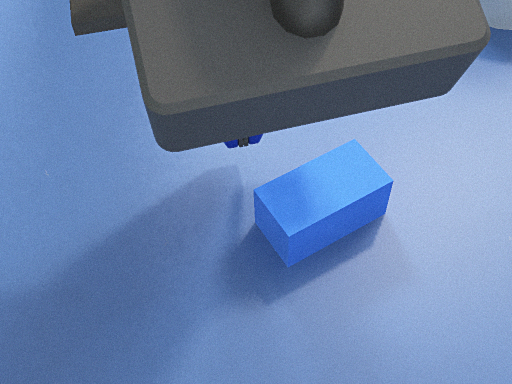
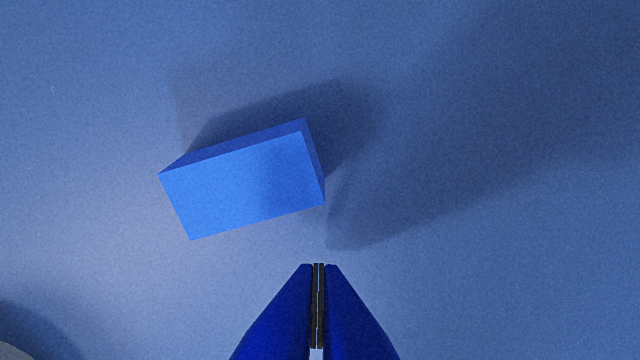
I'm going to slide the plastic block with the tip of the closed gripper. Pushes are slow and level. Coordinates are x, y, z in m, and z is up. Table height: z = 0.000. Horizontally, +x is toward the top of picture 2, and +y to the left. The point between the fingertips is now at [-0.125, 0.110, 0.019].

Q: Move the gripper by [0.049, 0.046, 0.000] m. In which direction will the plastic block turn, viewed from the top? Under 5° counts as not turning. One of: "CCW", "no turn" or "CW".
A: CW

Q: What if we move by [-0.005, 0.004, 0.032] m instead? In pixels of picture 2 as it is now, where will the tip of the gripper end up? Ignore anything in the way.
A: [304, 351]

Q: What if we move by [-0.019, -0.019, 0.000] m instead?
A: [363, 316]

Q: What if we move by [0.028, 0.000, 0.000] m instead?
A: [318, 218]

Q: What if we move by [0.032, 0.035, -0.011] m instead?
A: [232, 195]

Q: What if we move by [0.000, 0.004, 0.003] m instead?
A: [308, 284]
